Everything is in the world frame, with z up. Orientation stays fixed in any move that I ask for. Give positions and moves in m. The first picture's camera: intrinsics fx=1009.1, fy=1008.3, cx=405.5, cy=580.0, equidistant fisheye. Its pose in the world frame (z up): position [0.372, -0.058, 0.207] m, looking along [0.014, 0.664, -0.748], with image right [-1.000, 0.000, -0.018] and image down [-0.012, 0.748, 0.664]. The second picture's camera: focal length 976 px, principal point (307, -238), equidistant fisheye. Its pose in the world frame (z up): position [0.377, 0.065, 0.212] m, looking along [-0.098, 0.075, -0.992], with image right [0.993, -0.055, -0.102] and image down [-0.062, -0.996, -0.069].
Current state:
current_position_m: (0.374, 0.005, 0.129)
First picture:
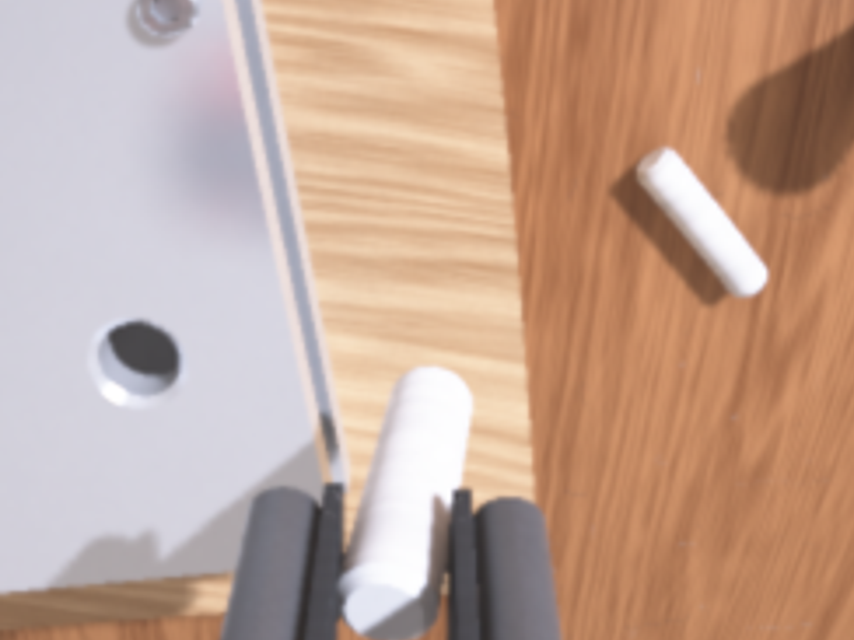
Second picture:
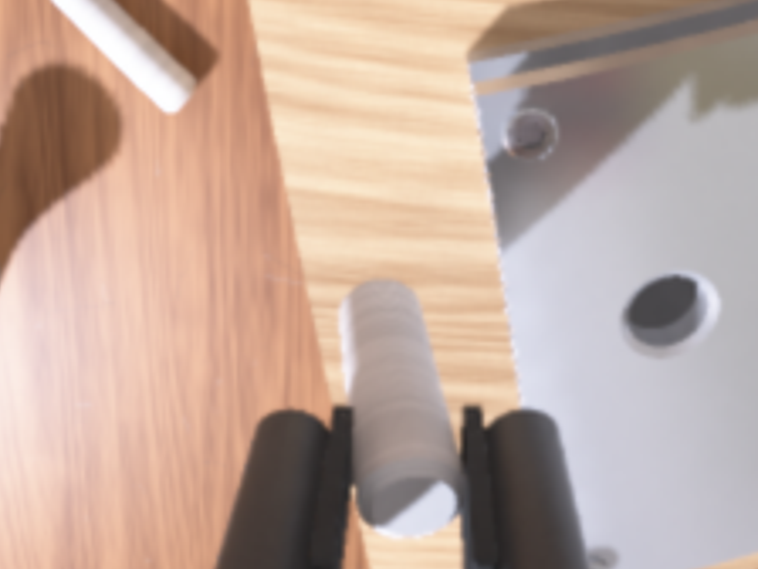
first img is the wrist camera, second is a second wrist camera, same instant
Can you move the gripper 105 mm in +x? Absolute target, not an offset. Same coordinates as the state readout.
(0.479, 0.005, 0.129)
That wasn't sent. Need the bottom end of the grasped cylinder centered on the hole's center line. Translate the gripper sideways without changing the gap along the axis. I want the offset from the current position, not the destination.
(0.036, -0.005, 0.000)
